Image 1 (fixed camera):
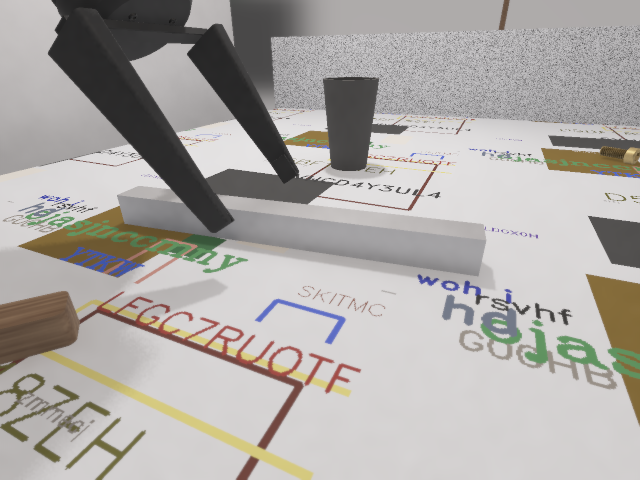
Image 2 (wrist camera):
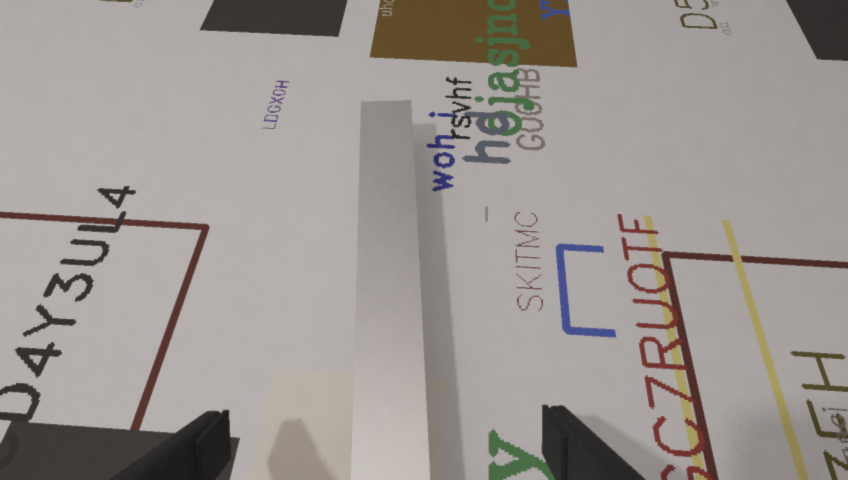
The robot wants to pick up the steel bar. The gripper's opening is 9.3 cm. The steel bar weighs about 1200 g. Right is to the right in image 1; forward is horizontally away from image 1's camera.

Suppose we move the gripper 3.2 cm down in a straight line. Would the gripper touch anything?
Yes.
